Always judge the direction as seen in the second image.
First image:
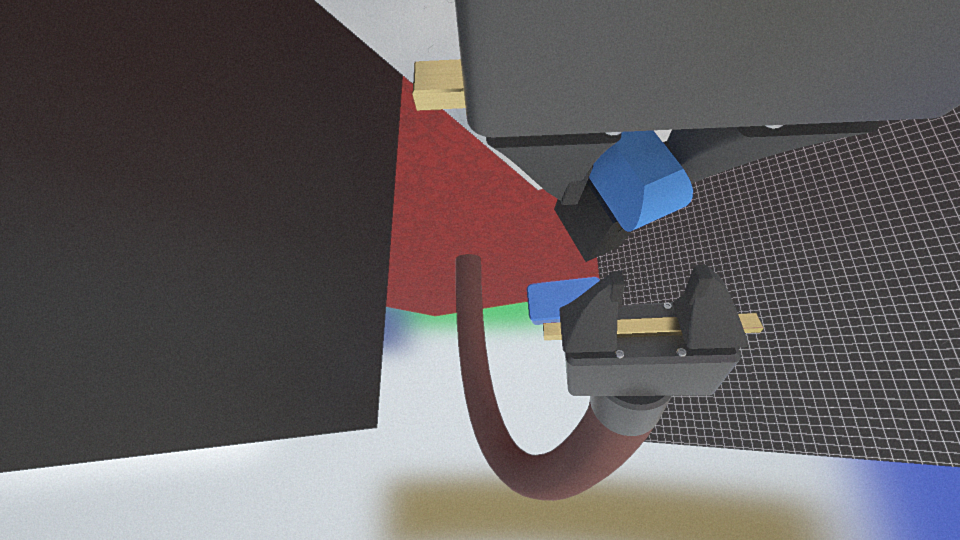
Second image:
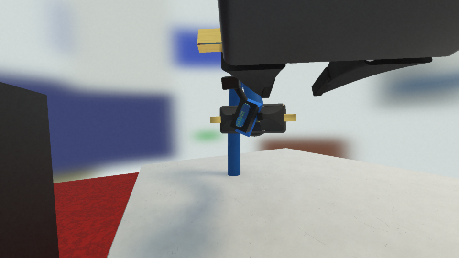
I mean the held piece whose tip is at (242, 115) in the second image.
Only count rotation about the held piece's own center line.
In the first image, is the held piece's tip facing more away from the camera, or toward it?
away
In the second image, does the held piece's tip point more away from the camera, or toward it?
toward
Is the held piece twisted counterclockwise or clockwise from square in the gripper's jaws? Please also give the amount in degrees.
clockwise, 23.5°
